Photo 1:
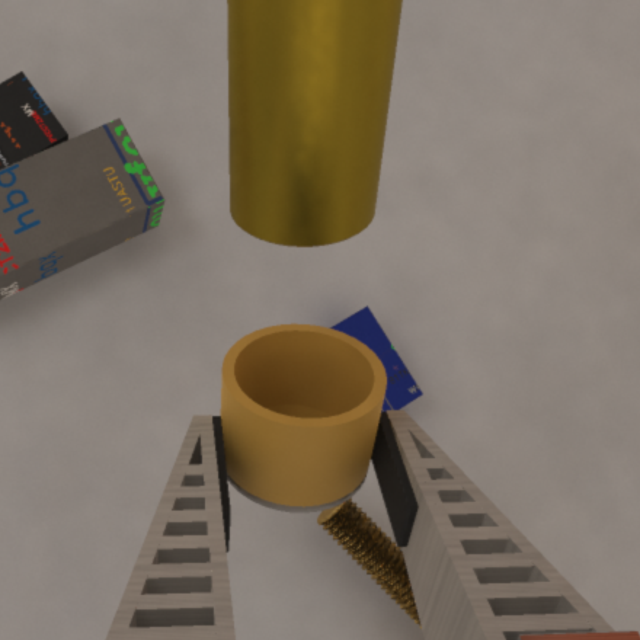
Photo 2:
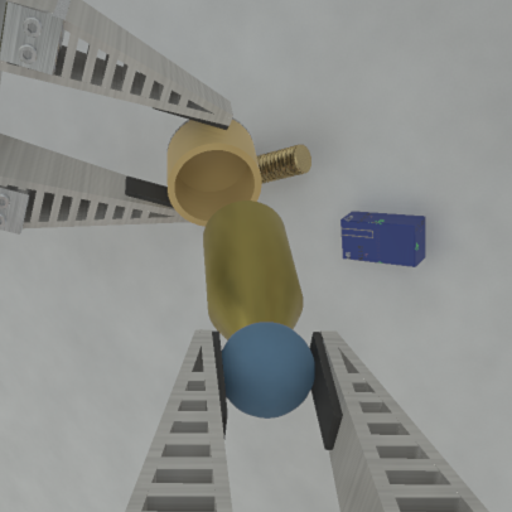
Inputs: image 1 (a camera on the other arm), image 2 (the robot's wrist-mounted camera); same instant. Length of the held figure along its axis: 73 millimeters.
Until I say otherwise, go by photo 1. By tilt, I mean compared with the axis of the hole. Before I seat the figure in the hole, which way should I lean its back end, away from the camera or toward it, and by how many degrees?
Away from the camera, by 2 degrees.
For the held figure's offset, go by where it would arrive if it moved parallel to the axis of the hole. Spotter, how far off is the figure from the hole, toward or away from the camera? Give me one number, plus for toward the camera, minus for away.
-6.1 mm
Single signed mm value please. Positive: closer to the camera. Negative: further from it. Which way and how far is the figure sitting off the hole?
-6.1
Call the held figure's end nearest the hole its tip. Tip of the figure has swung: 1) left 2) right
2
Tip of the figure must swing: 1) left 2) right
1
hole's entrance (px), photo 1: x=303, y=371
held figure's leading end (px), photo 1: x=301, y=209
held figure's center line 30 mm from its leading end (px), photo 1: x=312, y=30
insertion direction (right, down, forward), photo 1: [0.00, 0.74, 0.67]
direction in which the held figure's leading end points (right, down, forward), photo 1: [0.05, 0.72, 0.69]
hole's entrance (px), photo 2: x=214, y=187
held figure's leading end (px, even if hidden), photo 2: x=243, y=237
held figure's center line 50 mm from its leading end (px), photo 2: x=260, y=338
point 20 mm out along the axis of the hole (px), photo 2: x=218, y=218
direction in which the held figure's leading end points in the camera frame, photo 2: [0.00, -0.62, 0.79]
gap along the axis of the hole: 31.4 mm
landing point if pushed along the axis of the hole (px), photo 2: x=235, y=186
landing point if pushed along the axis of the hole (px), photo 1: x=287, y=351
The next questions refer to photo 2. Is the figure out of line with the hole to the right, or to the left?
right
